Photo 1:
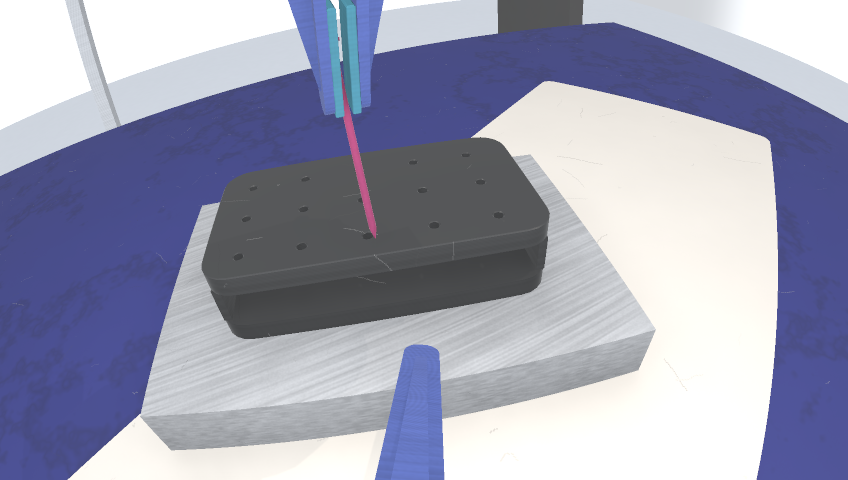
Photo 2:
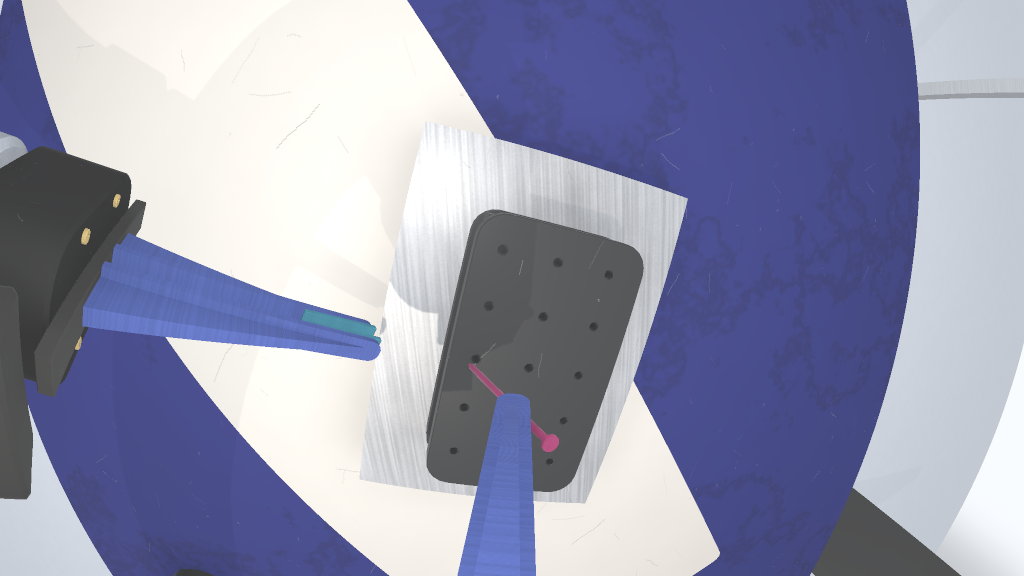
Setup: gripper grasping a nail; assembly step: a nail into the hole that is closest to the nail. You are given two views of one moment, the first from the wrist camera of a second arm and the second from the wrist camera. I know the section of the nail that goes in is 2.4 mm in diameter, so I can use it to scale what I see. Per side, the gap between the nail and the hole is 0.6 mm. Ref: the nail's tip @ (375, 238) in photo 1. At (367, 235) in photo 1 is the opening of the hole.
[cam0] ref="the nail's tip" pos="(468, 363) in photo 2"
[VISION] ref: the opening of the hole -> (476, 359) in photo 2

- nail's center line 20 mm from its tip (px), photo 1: (361, 178)
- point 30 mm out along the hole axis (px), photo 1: (353, 152)
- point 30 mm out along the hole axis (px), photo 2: (485, 394)
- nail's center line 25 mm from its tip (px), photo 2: (494, 389)
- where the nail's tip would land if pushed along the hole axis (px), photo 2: (468, 363)
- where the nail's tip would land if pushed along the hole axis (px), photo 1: (375, 238)

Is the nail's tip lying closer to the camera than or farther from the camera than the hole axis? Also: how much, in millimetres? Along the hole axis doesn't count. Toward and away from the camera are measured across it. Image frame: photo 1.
2 mm closer

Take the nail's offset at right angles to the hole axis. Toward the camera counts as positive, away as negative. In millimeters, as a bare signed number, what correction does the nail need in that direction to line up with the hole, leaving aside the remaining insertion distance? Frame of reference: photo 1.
-2

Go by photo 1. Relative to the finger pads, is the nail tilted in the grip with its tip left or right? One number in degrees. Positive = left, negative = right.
-2

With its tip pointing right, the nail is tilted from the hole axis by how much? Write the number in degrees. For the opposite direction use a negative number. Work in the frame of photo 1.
4

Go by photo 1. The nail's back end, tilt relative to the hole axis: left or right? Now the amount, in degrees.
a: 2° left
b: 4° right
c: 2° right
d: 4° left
d

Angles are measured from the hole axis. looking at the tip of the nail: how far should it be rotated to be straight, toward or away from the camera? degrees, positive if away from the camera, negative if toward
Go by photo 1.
+15°

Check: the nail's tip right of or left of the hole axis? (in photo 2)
left

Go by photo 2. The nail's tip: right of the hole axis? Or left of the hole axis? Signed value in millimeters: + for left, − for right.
3
